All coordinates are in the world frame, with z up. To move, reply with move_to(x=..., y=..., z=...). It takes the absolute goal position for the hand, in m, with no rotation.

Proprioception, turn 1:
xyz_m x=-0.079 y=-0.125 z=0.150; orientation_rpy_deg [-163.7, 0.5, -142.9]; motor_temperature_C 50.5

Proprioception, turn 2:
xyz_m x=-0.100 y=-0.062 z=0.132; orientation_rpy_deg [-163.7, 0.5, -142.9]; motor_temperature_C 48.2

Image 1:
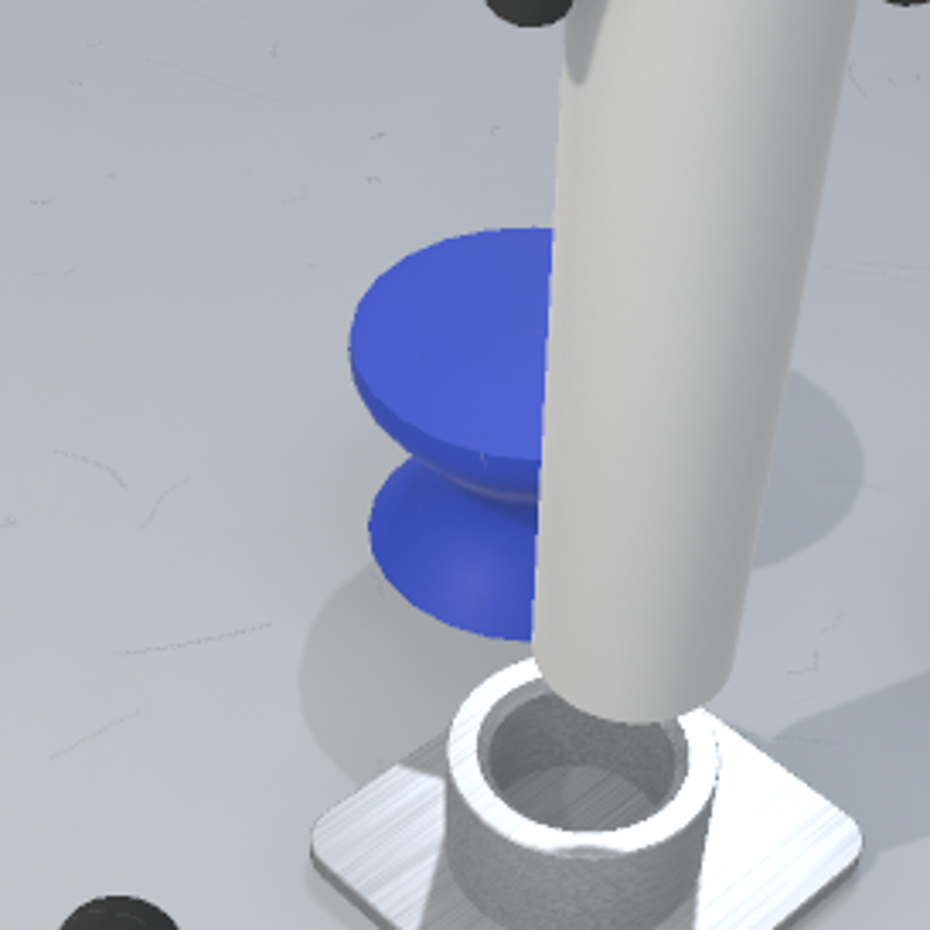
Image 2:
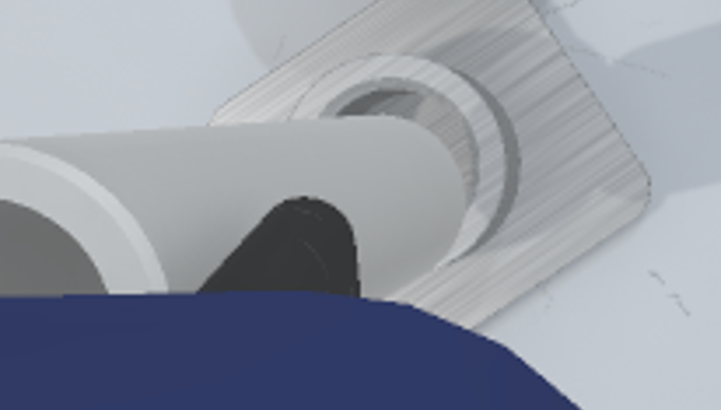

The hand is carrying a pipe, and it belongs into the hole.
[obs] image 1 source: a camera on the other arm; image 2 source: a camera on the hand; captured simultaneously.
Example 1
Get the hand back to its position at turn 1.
move_to(x=-0.079, y=-0.125, z=0.150)
